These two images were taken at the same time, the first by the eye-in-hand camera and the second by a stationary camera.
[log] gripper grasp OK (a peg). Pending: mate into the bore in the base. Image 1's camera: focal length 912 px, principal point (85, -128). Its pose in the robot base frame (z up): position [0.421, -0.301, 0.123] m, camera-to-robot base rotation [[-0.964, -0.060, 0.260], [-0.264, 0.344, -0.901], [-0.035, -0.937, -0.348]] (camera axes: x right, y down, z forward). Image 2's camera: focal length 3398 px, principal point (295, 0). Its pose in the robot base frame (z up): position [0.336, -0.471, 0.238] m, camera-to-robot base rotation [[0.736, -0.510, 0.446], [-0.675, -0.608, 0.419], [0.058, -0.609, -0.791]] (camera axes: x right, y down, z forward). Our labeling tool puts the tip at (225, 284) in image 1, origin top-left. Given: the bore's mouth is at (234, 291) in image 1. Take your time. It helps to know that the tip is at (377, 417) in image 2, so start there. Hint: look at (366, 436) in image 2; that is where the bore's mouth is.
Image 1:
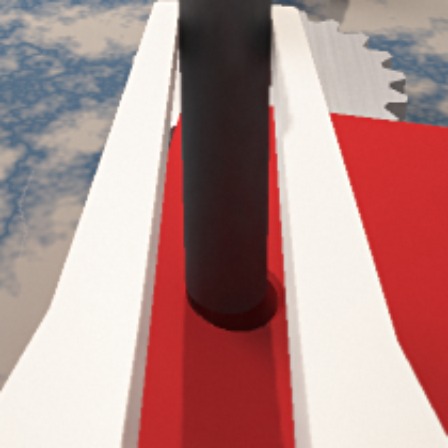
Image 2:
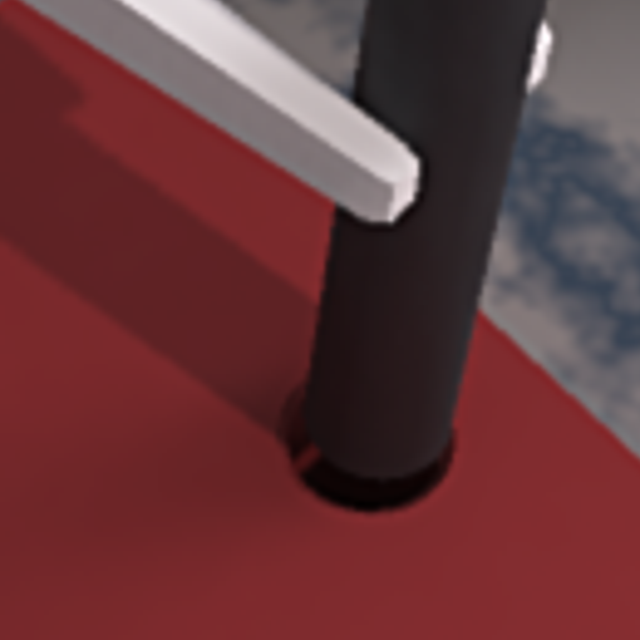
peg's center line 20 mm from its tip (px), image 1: (225, 154)
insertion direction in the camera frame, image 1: [0.04, 0.94, 0.35]
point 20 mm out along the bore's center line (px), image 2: (388, 281)
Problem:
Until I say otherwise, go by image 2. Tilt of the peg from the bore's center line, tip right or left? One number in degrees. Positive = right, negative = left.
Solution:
-1
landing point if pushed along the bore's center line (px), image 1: (225, 291)
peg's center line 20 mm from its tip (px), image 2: (407, 258)
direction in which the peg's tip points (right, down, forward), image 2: [-0.08, 0.62, 0.78]
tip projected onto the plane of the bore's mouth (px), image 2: (376, 425)
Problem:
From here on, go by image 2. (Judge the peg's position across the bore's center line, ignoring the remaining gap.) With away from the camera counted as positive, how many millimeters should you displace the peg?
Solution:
-1 mm
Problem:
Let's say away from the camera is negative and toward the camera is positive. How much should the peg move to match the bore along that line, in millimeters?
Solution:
+1 mm
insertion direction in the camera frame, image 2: [-0.06, 0.61, 0.79]
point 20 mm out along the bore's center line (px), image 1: (238, 163)
